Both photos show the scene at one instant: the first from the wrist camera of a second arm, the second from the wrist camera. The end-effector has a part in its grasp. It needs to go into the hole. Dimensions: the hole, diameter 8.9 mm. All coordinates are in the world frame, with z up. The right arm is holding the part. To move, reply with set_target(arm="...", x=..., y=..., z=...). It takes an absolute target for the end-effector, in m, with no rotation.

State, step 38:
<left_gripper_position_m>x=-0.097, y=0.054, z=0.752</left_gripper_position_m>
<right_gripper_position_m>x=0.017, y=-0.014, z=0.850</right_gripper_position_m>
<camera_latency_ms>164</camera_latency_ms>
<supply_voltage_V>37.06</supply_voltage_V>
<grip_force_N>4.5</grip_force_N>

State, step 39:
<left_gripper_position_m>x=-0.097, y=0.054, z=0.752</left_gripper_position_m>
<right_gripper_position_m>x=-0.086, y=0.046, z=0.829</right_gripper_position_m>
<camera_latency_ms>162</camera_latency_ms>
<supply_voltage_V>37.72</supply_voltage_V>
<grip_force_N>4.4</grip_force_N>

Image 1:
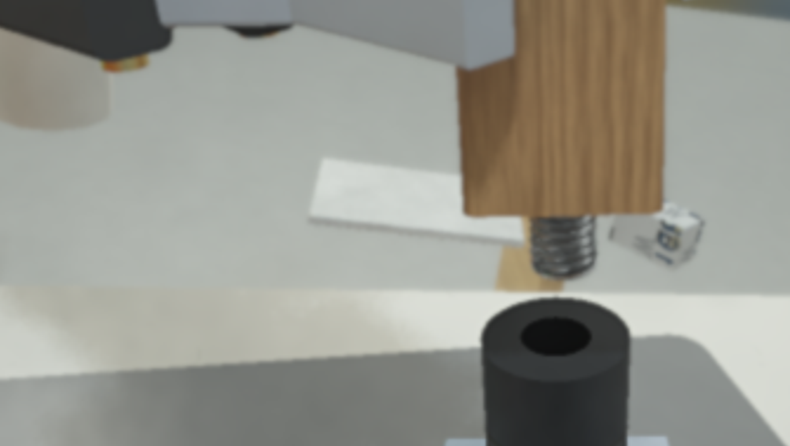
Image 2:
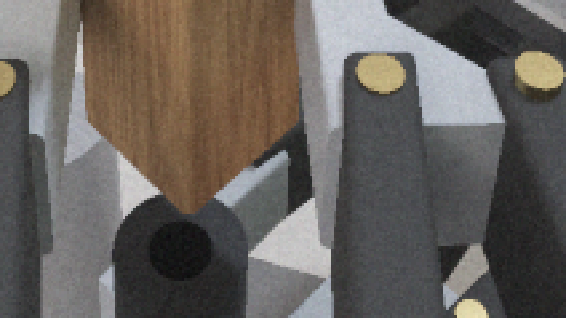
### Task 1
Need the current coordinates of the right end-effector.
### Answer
x=-0.086, y=0.046, z=0.829
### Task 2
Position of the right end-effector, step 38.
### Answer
x=0.017, y=-0.014, z=0.850
